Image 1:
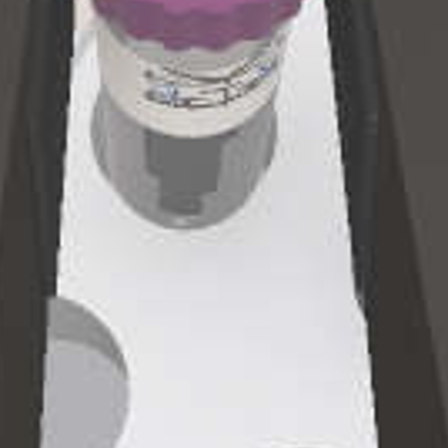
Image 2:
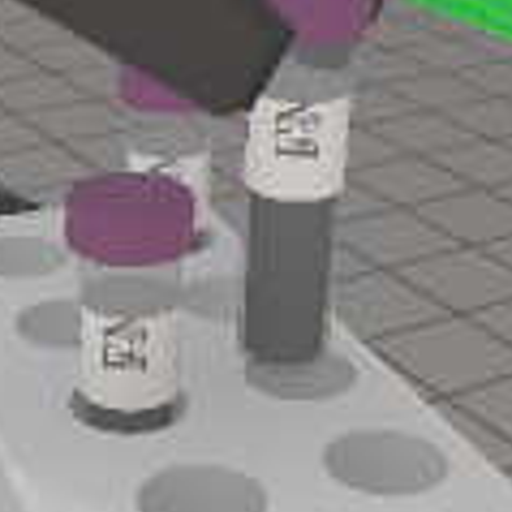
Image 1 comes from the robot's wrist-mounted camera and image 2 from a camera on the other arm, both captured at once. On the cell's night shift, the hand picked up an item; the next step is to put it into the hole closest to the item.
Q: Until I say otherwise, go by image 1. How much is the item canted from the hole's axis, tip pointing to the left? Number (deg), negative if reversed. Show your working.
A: Tip at (185, 155)
30 mm back along its center line: (190, 54)
If it were straight, that would be at (180, 63)
The difference has a component of 10.8 px to the right
At about 11.51 px/mm, that's 10.8 / 11.51 = 0.9 mm
Its top leans asin(0.9 / 30) = 2° that way, so its tip points to the left
So: 2

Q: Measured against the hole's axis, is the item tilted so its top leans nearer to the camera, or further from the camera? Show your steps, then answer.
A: If it were straight, the item would be seen about 15° from end-on
It's seen about 17° from end-on
Its top leans 17 - 15 = 2° further from the camera, so its tip points nearer to the camera
So: Further

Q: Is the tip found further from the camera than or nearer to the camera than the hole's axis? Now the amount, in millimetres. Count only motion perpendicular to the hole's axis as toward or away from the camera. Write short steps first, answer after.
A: Image 1: tip at (185, 155), hole at (184, 127)
Image 2: tip at (282, 352), hole at (299, 372)
Let g be the gap along the axis, d the offset away from image 1's camera, and s the offset to the right in image 1
s ≈ 0.0 mm
In image 1 it looks -2.8 mm out along the axis: 0.28 g + 0.96 d = -2.8
In image 2 it looks 3.2 mm out along the axis: 0.88 g - 0.24 d - 0.41 s = 3.2
Solving: g = 2.6 mm, d = -3.7 mm
So: 3.7 mm nearer
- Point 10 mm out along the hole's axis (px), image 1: (182, 99)
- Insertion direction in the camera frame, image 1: [0.00, 0.41, 0.91]
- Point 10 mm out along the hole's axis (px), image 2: (303, 319)
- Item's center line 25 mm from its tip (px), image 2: (290, 219)
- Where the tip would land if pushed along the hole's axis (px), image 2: (281, 366)
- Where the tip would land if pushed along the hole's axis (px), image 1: (185, 161)
